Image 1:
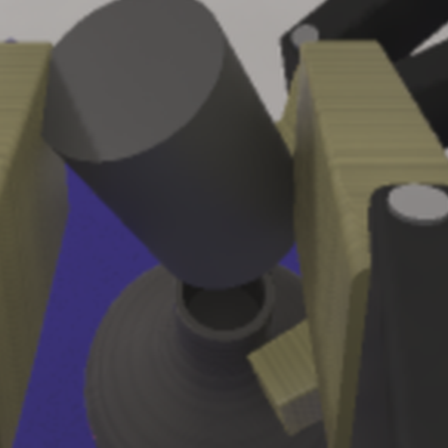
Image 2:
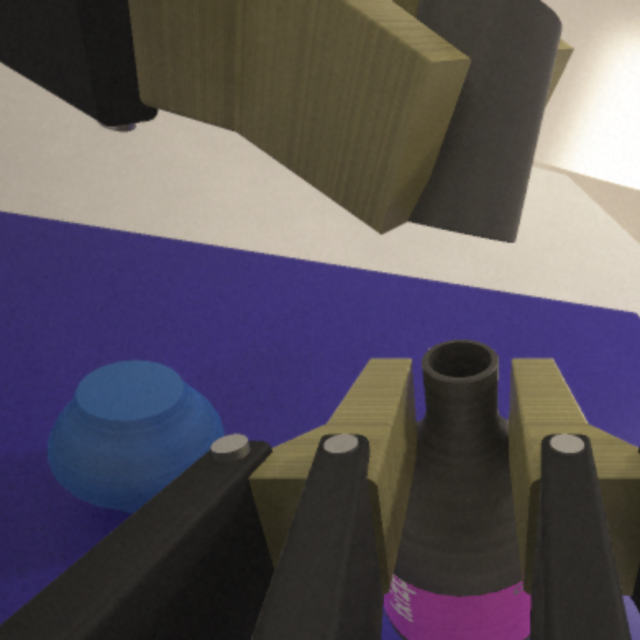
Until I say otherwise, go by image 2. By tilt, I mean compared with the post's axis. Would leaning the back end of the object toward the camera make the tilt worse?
No
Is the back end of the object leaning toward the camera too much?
No
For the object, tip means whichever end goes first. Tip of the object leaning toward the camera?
Yes
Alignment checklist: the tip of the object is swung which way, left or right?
left
